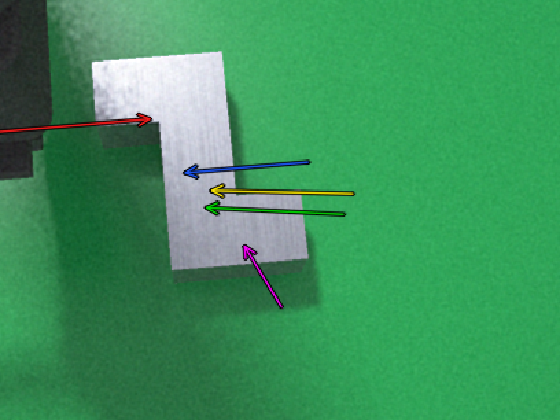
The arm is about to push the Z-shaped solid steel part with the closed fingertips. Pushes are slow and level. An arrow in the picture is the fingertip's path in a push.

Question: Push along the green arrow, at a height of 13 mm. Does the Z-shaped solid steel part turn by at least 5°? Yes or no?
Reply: Yes
